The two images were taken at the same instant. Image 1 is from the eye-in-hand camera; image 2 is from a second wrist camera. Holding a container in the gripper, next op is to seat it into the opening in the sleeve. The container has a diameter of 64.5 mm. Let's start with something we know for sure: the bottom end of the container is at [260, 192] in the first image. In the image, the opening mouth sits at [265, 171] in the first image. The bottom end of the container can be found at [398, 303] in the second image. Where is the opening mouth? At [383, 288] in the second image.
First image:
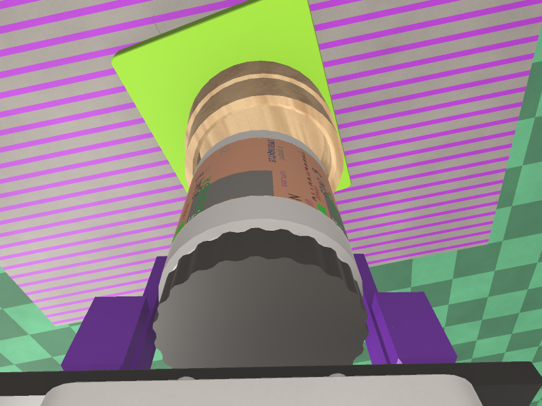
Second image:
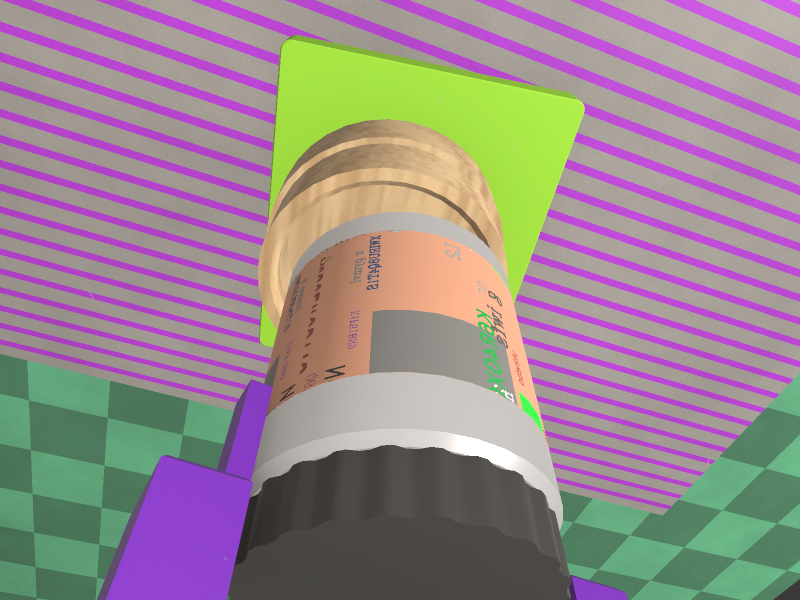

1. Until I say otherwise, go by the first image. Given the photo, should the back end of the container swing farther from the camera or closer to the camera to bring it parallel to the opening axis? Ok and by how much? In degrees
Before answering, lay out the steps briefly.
If it were straight, the container would be seen about 36° from end-on
It's seen about 30° from end-on
Its back end leans 36 - 30 = 6° closer to the camera, so its leading end points farther from the camera
So: farther, 6°

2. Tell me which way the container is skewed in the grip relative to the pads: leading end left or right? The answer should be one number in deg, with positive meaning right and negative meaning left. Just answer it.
0

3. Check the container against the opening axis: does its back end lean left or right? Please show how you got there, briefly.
Leading end at [260, 192]
50 mm back along its center line: [261, 261]
If it were straight, that would be at [269, 271]
The difference has a component of 7.1 px left
At about 2.73 px/mm, that's 7.1 / 2.73 = 2.6 mm
Its back end leans asin(2.6 / 50) = 3° that way, so its leading end points right
So: left

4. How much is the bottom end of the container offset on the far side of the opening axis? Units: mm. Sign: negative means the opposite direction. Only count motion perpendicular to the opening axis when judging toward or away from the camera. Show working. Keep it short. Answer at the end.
The first image: leading end at [260, 192], opening at [265, 171]
The second image: leading end at [398, 303], opening at [383, 288]
Let g be the gap along the axis, d the offset away from the first image's camera, and s the offset to the right in the first image
s ≈ -3.8 mm
In the first image it looks 9.6 mm out along the axis: 0.54 g + 0.84 d + 0.02 s = 9.6
In the second image it looks 4.2 mm out along the axis: 0.53 g - 0.8 d - 0.29 s = 4.2
Solving: g = 11.8 mm, d = 3.9 mm
So: 3.9

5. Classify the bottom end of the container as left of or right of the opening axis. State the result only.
left

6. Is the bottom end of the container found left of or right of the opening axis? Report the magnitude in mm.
left, 3.8 mm
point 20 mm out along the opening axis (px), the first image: [269, 195]
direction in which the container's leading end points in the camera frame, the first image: [-0.03, -0.52, 0.85]
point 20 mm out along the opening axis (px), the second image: [381, 325]
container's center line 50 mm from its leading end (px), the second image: [398, 445]
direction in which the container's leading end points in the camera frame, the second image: [0.00, -0.64, 0.77]
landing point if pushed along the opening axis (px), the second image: [399, 282]
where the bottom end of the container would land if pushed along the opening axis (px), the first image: [258, 179]
